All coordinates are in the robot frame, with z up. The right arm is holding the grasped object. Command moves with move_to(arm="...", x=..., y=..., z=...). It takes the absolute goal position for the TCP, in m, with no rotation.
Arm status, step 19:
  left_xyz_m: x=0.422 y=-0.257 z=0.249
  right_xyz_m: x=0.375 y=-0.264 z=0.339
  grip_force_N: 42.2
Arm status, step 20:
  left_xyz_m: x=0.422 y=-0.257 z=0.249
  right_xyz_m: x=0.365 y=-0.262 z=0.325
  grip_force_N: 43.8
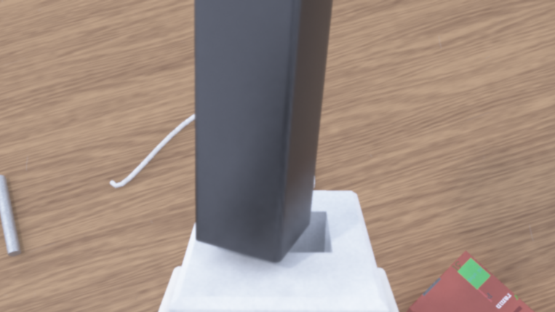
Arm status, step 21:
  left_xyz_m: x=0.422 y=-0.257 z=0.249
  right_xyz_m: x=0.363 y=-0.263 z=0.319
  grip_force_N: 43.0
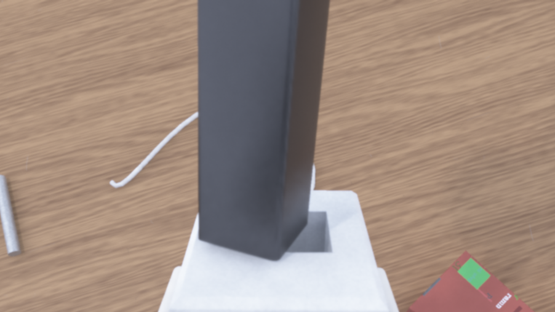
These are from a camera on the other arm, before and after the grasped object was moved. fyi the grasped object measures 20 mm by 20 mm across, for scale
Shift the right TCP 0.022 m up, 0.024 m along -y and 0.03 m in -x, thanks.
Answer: move_to(arm="right", x=0.333, y=-0.287, z=0.341)
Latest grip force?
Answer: 43.0 N
